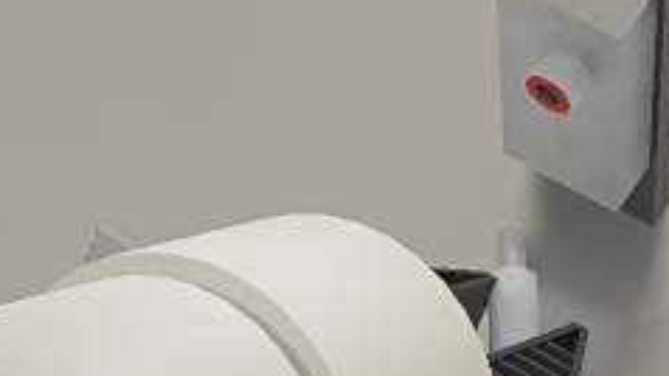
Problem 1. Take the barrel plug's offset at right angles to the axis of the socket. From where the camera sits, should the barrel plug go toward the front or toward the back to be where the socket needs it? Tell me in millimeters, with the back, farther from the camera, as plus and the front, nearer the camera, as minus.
-5.4 mm
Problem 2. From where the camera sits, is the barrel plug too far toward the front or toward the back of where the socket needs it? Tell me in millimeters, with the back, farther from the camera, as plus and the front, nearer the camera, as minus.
+5.4 mm
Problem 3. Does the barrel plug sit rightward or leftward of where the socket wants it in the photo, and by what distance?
Rightward, 10.5 mm
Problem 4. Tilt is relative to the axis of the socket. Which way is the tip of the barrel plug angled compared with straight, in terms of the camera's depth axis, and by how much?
Away from the camera, 16°
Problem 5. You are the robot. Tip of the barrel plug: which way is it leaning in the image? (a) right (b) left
b
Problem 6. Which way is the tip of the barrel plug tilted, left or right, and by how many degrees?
Left, 31 degrees
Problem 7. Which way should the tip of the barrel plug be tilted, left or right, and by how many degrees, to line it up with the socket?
Right, 31 degrees
